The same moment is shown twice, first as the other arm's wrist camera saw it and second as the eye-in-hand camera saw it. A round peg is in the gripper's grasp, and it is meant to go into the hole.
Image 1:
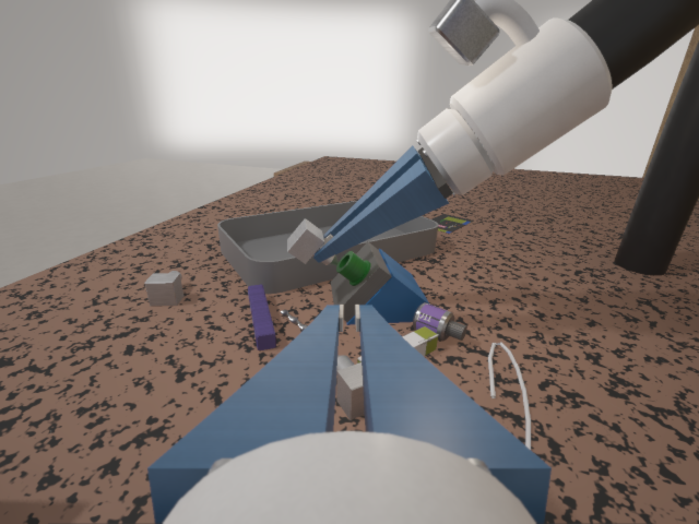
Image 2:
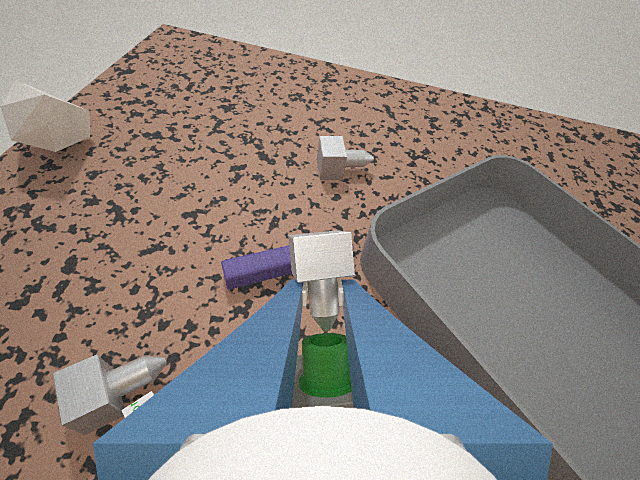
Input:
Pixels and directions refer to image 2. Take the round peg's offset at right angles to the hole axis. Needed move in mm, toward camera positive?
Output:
6 mm

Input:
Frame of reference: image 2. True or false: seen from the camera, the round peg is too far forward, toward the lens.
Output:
False

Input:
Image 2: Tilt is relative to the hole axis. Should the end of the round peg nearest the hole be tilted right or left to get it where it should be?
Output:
left

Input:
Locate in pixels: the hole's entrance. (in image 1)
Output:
[344, 261]

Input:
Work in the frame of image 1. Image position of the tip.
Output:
[337, 263]

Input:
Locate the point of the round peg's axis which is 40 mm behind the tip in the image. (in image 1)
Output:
[299, 237]

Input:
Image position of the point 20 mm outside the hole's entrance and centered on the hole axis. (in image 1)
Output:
[326, 247]

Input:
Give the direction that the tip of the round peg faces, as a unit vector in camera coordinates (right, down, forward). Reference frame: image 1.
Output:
[0.75, 0.54, 0.39]

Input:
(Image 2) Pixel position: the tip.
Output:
[326, 330]

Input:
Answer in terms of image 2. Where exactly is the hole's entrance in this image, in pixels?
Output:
[326, 340]

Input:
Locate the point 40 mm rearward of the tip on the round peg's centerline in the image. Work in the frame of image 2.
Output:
[318, 241]

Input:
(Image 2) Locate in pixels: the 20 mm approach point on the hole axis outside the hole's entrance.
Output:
[324, 295]

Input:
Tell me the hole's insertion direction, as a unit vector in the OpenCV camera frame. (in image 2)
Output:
[0.04, 1.00, 0.05]

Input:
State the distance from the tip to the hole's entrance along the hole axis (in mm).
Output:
3 mm

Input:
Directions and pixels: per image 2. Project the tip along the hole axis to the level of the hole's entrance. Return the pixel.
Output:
[326, 336]

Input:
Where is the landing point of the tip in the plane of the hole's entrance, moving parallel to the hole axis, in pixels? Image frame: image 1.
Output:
[339, 265]
